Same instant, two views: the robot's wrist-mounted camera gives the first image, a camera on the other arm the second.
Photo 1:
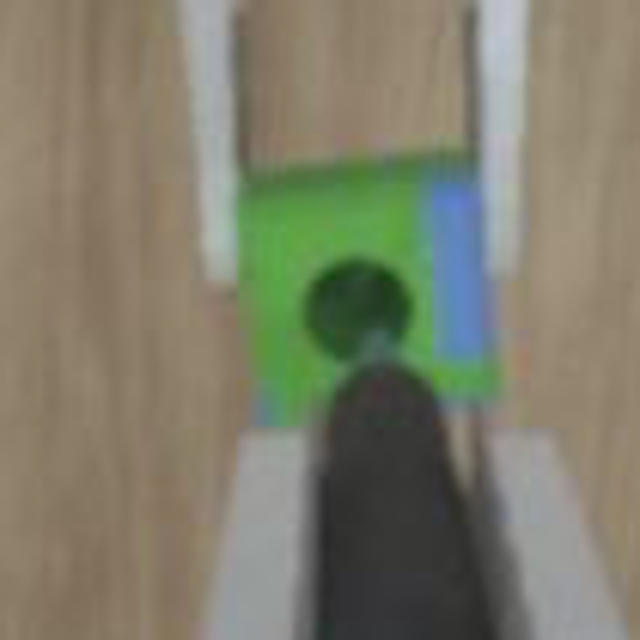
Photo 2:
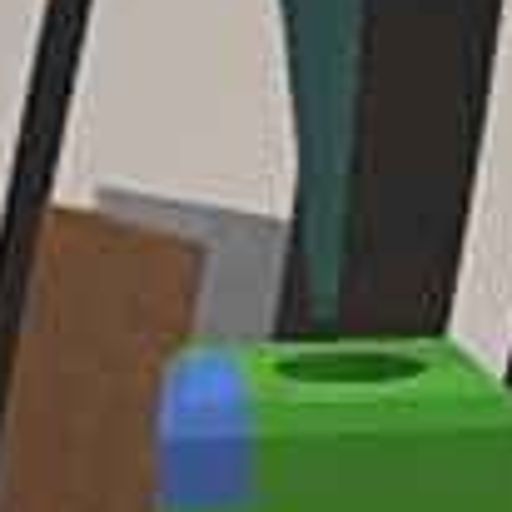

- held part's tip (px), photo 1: [376, 332]
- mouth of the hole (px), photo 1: [357, 312]
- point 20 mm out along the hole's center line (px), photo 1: [359, 346]
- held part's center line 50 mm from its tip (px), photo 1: [386, 444]
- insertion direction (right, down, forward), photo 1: [0.01, -0.08, 1.00]
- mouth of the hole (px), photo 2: [349, 366]
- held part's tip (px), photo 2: [324, 315]
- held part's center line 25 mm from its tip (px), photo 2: [320, 44]
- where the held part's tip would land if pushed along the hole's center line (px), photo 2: [325, 363]
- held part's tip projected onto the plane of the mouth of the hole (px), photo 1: [375, 325]
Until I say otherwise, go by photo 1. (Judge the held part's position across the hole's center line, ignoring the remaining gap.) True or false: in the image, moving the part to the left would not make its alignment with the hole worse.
True
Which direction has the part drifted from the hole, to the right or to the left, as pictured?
It has drifted to the right.
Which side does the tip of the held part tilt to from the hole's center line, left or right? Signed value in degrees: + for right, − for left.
0
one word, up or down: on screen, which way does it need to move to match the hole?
up
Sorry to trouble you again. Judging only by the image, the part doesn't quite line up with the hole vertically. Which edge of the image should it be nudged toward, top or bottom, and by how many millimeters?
Top, 1.7 mm
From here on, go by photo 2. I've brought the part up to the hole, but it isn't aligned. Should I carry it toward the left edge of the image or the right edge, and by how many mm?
The right edge, 2.3 mm
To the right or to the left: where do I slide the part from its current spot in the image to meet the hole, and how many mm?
To the right, 2.3 mm
